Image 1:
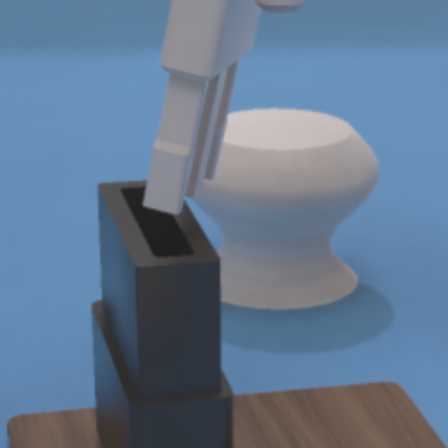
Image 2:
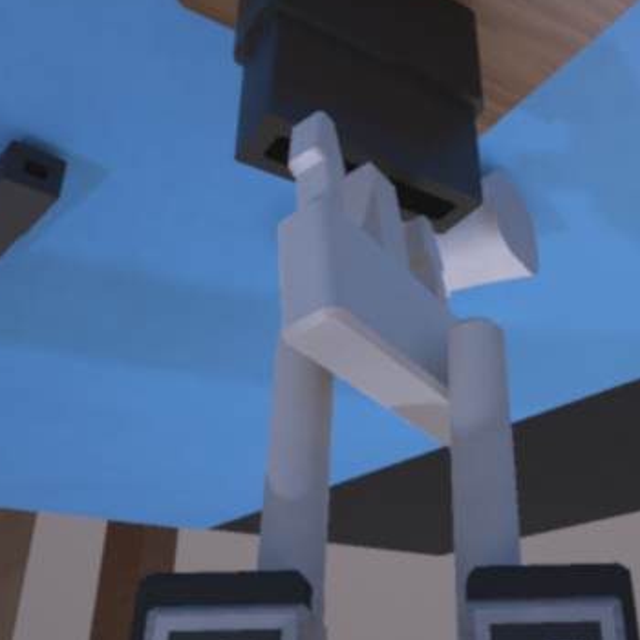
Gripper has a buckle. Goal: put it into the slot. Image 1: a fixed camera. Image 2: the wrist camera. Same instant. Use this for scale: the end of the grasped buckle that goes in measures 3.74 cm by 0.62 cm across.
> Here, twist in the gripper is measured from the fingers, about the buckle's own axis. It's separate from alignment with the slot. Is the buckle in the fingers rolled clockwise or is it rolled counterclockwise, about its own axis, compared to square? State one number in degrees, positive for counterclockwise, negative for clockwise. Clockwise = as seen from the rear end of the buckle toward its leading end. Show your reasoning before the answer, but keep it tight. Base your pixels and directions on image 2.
Across its leading end, its midline runs from (353, 189) to (382, 172)
Square in the fingers, that would run from (349, 183) to (385, 179)
So it's rolled about 32° counterclockwise
So: 32
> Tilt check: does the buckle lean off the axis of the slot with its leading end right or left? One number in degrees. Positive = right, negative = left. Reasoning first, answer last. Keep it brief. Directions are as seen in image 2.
Leading end at (367, 181)
30 mm back along its center line: (388, 315)
If it were straight, that would be at (368, 337)
The difference has a component of 19.7 px right
At about 6.58 px/mm, that's 19.7 / 6.58 = 3.0 mm
Its rear end leans asin(3.0 / 30) = 6° that way, so its leading end points left
So: -6
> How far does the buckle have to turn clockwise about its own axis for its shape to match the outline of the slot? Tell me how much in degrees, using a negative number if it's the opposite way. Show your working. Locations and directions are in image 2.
Across its leading end, its midline runs from (353, 189) to (382, 172)
Matched to the slot, that would run from (358, 193) to (376, 169)
So it's rolled about 23° clockwise
So: -23
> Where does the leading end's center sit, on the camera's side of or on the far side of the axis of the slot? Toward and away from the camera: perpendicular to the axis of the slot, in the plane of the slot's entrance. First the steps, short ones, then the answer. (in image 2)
Image 2: leading end at (367, 181), slot at (365, 182)
Image 1: leading end at (180, 190), slot at (155, 219)
Let g be the gap along the axis, d the offset away from image 2's camera, and s the offset to the right in image 2
s ≈ 0.3 mm
In image 2 it looks -0.1 mm out along the axis: 0.8 g + 0.6 d = -0.1
In image 1 it looks 5.1 mm out along the axis: 0.95 g - 0.21 d - 0.24 s = 5.1
Solving: g = 4.2 mm, d = -5.7 mm
So: camera's side
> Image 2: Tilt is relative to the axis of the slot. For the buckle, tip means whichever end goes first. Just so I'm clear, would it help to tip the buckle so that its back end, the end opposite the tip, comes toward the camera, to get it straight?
No
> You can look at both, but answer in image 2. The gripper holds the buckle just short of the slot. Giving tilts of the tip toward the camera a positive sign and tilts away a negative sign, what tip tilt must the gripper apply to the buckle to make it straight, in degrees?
+12°
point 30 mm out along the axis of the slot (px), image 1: (151, 47)
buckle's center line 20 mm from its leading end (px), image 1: (204, 78)
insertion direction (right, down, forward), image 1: [-0.01, 0.89, 0.46]
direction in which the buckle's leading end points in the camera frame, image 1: [-0.22, 0.90, 0.38]
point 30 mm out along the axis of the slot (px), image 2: (366, 330)
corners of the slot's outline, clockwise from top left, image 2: (279, 134), (459, 205), (438, 222), (260, 156)
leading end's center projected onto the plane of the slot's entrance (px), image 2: (367, 162)
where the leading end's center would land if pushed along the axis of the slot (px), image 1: (180, 212)
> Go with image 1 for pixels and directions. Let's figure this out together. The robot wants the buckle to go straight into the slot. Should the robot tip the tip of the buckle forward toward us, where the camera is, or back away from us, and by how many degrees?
Back away from us, 4 degrees.
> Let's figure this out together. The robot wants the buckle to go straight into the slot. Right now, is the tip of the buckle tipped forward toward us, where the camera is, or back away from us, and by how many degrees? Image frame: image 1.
Forward toward us, 4 degrees.
